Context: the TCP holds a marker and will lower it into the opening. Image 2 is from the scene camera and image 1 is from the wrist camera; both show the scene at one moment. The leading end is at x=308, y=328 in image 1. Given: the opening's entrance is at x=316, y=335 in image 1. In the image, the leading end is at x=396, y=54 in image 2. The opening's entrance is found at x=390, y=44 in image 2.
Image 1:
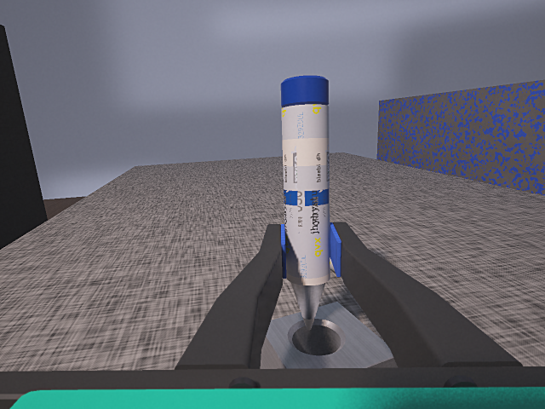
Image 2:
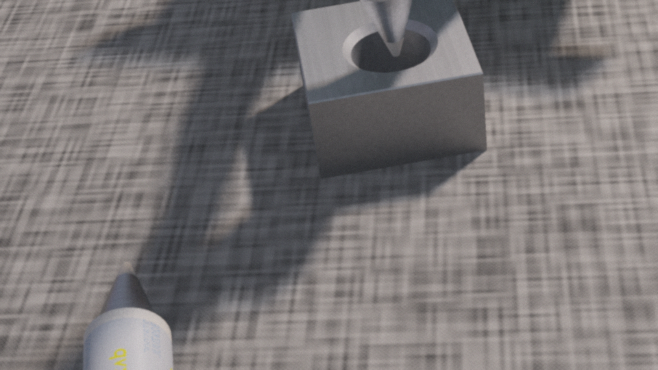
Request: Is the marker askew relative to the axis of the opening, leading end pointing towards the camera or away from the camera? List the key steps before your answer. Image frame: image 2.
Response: If it were straight, the marker would be seen about 56° from end-on
It's seen about 51° from end-on
Its top leans 56 - 51 = 5° towards the camera, so its leading end points away from the camera
Answer: away

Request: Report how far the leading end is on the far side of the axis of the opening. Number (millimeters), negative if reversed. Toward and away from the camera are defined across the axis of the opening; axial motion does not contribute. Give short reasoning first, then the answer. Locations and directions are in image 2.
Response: Image 2: leading end at x=396, y=54, opening at x=390, y=44
Image 1: leading end at x=308, y=328, opening at x=316, y=335
Let g be the gap along the axis, d the offset away from image 2's camera, and s the offset to the right in image 2
s ≈ 1.2 mm
In image 2 it looks -2.4 mm out along the axis: 0.83 g + 0.55 d = -2.4
In image 1 it looks 2.5 mm out along the axis: 0.81 g - 0.54 d - 0.24 s = 2.5
Solving: g = 0.3 mm, d = -4.8 mm
Answer: -4.8

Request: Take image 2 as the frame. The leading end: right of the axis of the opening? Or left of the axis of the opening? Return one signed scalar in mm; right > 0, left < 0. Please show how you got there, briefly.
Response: Leading end at x=396, y=54, opening at x=390, y=44
Gap along the axis ≈ 0.2 mm
Pushed straight in, it lands at x=396, y=55
Its miss has a component of 5.0 px right
Scale that way ≈ 4.05 px/mm
Offset = 5.0 / 4.05 = 1.2 mm
Answer: +1.2

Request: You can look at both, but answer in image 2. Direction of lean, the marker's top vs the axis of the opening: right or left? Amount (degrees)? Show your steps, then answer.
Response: Leading end at x=396, y=54
10 mm back along its center line: x=391, y=22
If it were straight, that would be at x=392, y=19
The difference has a component of 1.5 px left
At about 4.17 px/mm, that's 1.5 / 4.17 = 0.4 mm
Its top leans asin(0.4 / 10) = 2° that way, so its leading end points right
Answer: left, 2°

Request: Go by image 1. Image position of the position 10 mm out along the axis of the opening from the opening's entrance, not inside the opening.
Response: x=316, y=314

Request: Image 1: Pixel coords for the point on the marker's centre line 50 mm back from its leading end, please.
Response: x=306, y=214

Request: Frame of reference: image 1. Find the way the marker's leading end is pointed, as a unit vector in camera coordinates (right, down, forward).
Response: [0.04, 0.99, 0.15]

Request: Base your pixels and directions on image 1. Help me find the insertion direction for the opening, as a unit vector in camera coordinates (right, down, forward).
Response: [0.05, 0.97, 0.25]

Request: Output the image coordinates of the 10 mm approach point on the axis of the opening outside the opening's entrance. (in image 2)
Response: x=386, y=10

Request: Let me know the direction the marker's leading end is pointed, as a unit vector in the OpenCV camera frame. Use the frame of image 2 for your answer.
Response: [0.16, 0.69, 0.70]

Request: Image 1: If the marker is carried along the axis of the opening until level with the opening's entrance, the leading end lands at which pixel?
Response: x=308, y=329

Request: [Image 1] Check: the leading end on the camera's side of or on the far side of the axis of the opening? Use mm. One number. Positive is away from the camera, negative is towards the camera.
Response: +3.9

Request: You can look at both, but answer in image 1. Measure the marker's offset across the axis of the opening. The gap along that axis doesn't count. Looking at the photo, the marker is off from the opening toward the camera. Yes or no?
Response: No
